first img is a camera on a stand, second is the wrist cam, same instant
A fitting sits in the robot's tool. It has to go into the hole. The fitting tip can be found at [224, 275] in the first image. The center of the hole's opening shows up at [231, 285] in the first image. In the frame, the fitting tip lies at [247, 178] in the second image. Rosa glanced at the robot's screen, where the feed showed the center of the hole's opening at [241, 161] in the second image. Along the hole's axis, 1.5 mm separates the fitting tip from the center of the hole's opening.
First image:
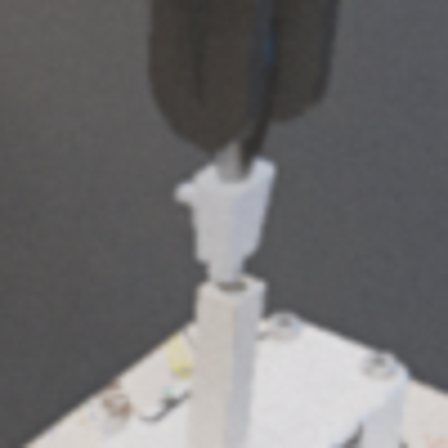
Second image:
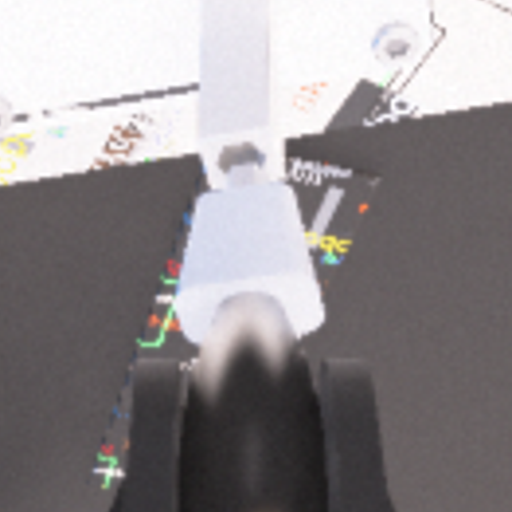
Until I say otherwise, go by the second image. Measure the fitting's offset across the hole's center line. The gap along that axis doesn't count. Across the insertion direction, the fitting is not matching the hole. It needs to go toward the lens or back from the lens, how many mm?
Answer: Toward the lens, 1.3 mm.
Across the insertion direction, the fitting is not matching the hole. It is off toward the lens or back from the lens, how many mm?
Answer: Back from the lens, 1.3 mm.
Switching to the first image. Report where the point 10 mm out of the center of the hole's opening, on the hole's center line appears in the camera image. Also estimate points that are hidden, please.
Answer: [236, 233]
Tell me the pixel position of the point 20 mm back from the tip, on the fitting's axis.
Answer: [234, 171]
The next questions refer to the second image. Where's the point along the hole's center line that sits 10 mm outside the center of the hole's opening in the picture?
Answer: [242, 224]
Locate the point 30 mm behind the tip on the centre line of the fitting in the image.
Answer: [251, 399]
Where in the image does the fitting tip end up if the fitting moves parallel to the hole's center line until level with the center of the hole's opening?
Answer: [246, 169]
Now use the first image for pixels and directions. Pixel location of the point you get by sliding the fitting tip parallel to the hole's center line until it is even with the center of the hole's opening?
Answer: [223, 283]
